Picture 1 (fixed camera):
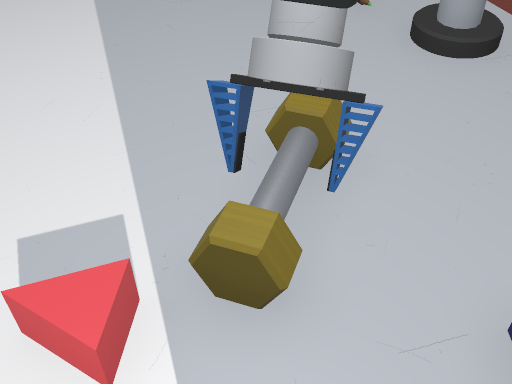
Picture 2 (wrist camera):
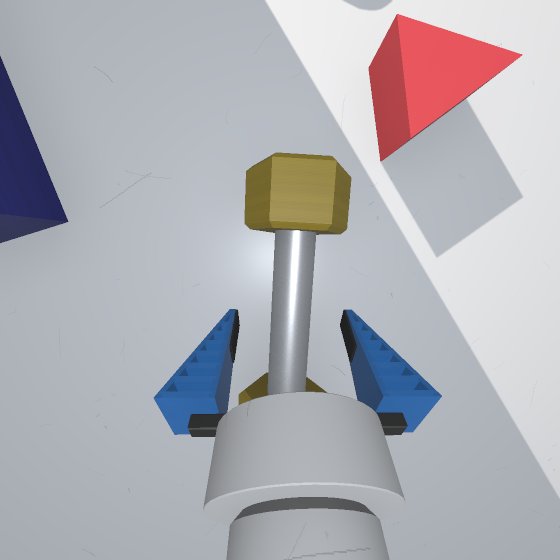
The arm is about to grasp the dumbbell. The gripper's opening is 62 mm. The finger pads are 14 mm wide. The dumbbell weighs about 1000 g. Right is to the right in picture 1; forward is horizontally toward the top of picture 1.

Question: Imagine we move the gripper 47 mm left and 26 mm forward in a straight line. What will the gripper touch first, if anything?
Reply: The dumbbell
